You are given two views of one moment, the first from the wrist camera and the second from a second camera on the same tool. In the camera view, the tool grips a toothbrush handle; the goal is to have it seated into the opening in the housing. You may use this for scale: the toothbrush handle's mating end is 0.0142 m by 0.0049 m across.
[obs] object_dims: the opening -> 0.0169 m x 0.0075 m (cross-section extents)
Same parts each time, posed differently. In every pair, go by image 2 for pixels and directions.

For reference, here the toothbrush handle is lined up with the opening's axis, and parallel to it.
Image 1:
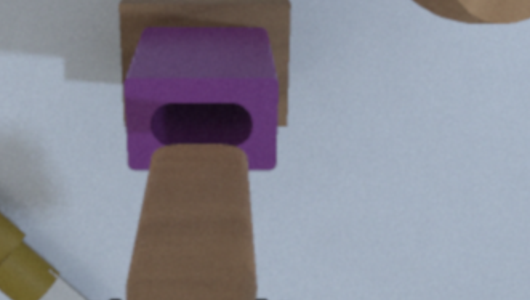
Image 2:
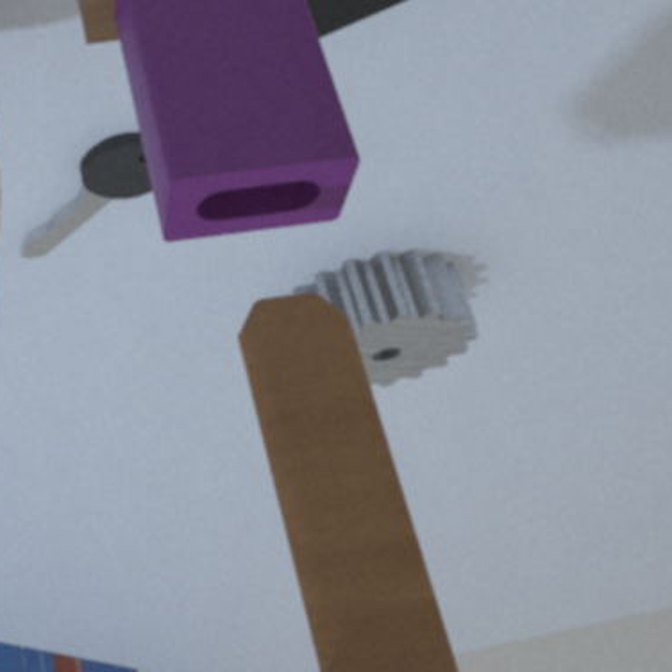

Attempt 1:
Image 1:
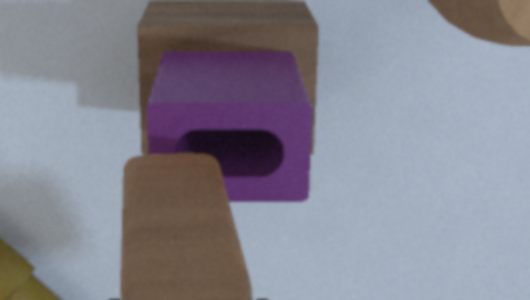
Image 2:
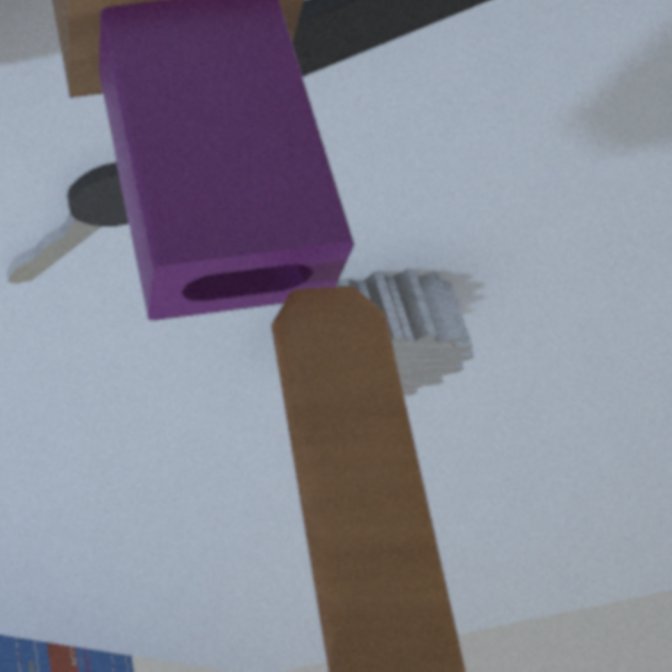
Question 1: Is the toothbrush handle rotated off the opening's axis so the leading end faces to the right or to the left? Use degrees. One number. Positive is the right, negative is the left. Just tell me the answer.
4
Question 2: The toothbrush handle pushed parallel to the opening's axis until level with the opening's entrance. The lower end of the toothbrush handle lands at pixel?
(316,271)

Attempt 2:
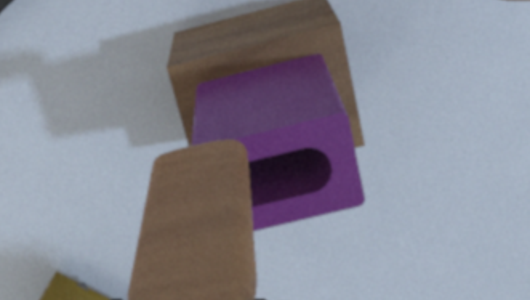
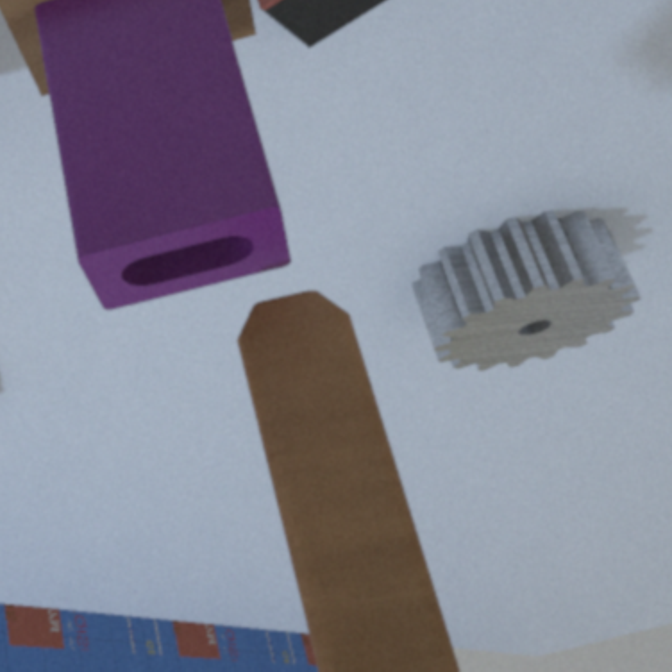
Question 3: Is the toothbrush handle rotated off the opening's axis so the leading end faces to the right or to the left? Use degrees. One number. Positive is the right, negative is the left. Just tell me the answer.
0
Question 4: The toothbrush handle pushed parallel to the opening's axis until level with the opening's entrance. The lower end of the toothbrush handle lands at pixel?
(276,270)

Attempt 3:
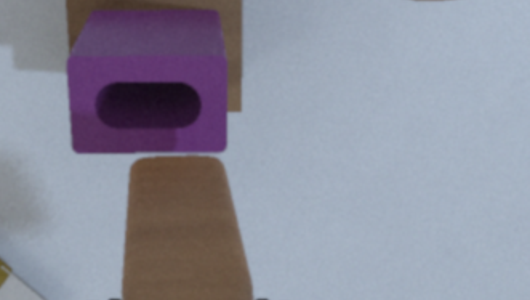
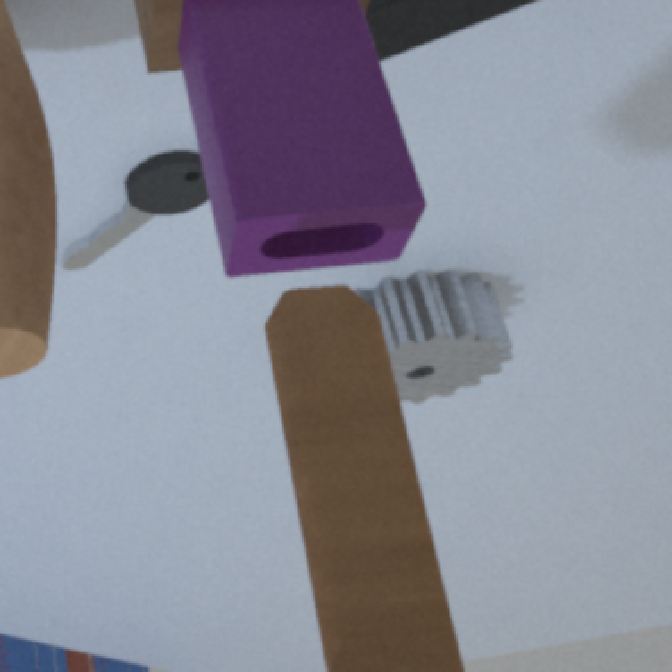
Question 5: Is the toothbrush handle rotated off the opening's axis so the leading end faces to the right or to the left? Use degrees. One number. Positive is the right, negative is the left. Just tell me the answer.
2
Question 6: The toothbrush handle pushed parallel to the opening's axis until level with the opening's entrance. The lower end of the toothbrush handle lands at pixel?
(297,220)
